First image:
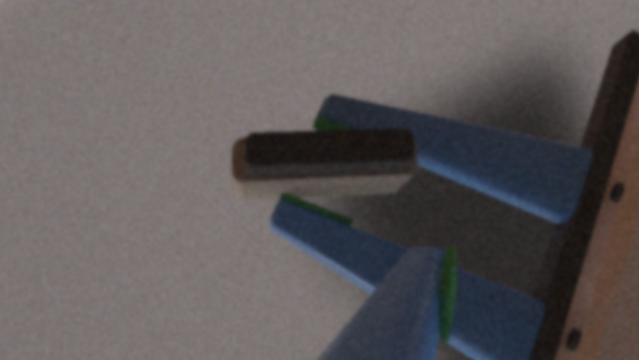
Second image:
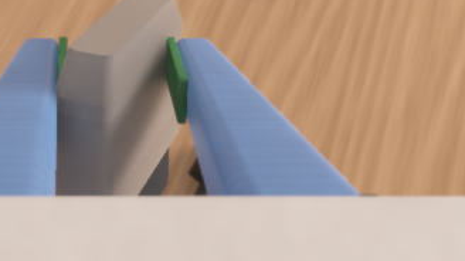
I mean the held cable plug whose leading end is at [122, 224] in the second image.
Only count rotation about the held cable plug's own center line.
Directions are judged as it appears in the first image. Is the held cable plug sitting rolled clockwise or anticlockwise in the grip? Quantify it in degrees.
24.9° anticlockwise
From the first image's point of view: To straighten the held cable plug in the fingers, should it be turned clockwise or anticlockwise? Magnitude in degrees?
24.9° clockwise
